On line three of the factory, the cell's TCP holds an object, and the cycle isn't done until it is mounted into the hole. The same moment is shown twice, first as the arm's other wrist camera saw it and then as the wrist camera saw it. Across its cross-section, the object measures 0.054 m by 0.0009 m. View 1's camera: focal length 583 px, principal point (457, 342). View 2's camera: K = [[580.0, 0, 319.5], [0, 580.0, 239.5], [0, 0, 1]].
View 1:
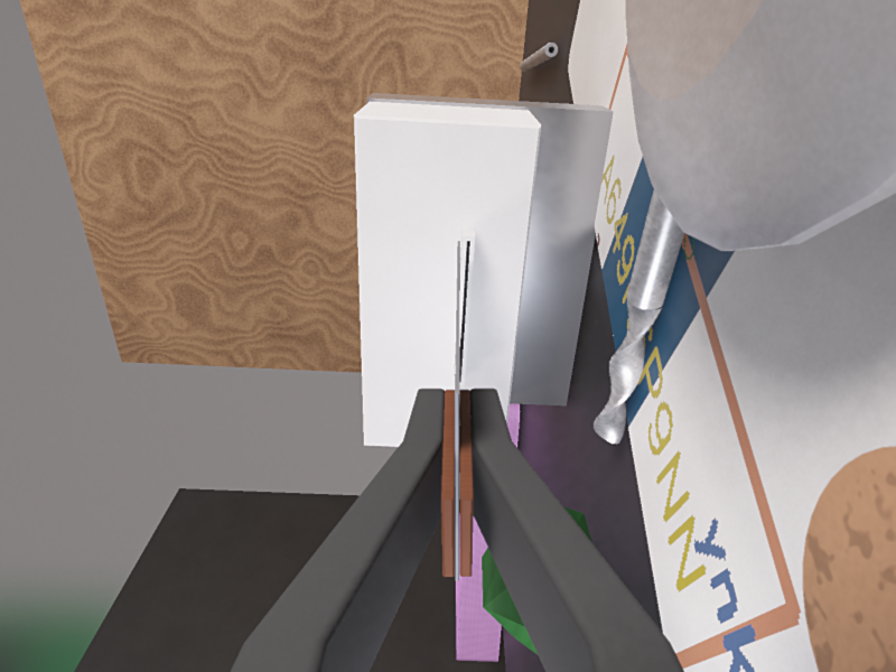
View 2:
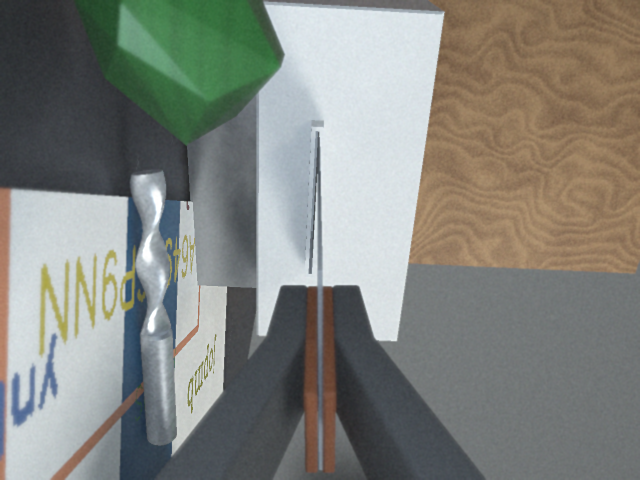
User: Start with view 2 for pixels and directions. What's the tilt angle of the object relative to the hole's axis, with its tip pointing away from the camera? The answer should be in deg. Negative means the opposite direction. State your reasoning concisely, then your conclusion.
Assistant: Tip at (318, 212)
50 mm back along its center line: (319, 290)
If it were straight, that would be at (318, 293)
The difference has a component of 3.3 px closer to the camera
At about 3.12 px/mm, that's 3.3 / 3.12 = 1.1 mm
Its back end leans asin(1.1 / 50) = 1° that way, so its tip points farther from the camera
=> 1

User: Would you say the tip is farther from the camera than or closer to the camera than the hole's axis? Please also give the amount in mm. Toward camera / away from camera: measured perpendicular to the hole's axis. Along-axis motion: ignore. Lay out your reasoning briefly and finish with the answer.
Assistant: View 2: tip at (318, 212), hole at (313, 207)
View 1: tip at (458, 315), hole at (463, 316)
Let g be the gap along the axis, d the offset away from view 2's camera, and s the offset to the right in view 2
s ≈ 1.8 mm
In view 2 it looks 1.9 mm out along the axis: 0.43 g + 0.91 d - 0.01 s = 1.9
In view 1 it looks -0.2 mm out along the axis: 0.43 g - 0.9 d - 0.04 s = -0.2
Solving: g = 2.1 mm, d = 1.1 mm
=> Farther, 1.1 mm

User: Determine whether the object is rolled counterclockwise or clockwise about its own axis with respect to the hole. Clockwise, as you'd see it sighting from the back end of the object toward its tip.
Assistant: Counterclockwise

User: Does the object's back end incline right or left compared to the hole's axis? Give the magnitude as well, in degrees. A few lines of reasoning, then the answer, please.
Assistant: Tip at (318, 212)
50 mm back along its center line: (319, 290)
If it were straight, that would be at (318, 293)
The difference has a component of 1.0 px right
At about 3.73 px/mm, that's 1.0 / 3.73 = 0.3 mm
Its back end leans asin(0.3 / 50) = 0° that way
=> 0°
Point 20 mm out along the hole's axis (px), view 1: (464, 343)
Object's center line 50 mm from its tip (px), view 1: (457, 400)
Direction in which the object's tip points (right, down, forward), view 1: [0.01, -0.49, 0.87]
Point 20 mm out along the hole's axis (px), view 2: (313, 234)
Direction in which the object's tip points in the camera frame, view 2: [-0.01, -0.46, 0.89]
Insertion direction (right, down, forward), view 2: [0.00, -0.48, 0.88]
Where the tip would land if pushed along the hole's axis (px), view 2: (318, 210)
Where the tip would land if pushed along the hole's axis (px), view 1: (458, 313)
